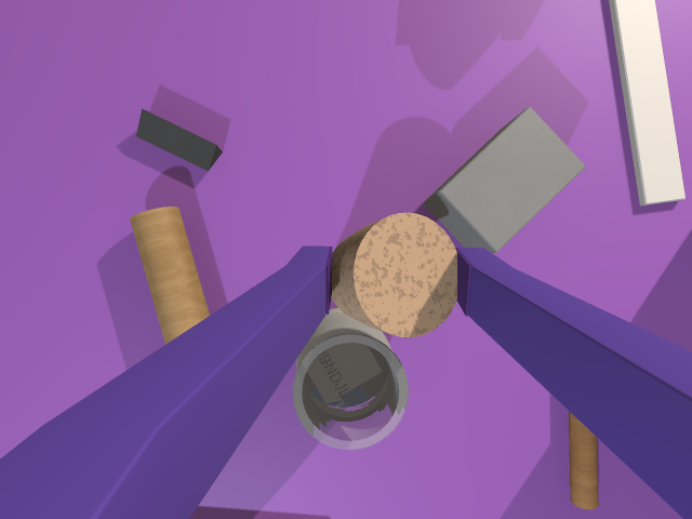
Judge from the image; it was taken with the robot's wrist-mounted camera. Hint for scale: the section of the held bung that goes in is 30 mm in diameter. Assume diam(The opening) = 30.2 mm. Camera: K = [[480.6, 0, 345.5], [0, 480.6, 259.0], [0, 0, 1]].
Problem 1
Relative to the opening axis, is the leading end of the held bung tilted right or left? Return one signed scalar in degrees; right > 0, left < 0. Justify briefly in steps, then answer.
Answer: Leading end at (367,276)
20 mm back along its center line: (402,275)
If it were straight, that would be at (374,277)
The difference has a component of 28.4 px right
At about 3.84 px/mm, that's 28.4 / 3.84 = 7.4 mm
Its back end leans asin(7.4 / 20) = 22° that way, so its leading end points left
=> -22
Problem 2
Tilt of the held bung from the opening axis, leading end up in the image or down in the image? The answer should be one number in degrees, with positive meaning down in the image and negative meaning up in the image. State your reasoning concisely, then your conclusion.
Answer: Leading end at (367,276)
20 mm back along its center line: (402,275)
If it were straight, that would be at (374,277)
The difference has a component of 2.1 px up in the image
At about 3.86 px/mm, that's 2.1 / 3.86 = 0.5 mm
Its back end leans asin(0.5 / 20) = 1° that way, so its leading end points down in the image
=> 1
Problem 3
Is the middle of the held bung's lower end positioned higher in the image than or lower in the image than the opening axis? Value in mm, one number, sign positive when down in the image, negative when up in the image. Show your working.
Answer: Leading end at (367,276), opening at (350,391)
Gap along the axis ≈ 6.2 mm
Pushed straight in, it lands at (366,276)
Its miss has a component of 115.3 px up in the image
Scale that way ≈ 3.23 px/mm
Offset = 115.3 / 3.23 = 35.7 mm
=> -35.7
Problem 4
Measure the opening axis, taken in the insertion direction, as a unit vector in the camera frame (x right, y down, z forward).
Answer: [-0.04, 0.03, 1.00]
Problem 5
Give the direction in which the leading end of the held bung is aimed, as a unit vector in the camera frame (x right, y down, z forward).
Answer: [-0.41, 0.05, 0.91]
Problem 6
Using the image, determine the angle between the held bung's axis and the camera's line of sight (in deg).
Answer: 27
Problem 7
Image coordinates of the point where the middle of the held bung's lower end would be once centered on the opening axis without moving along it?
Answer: (351,396)
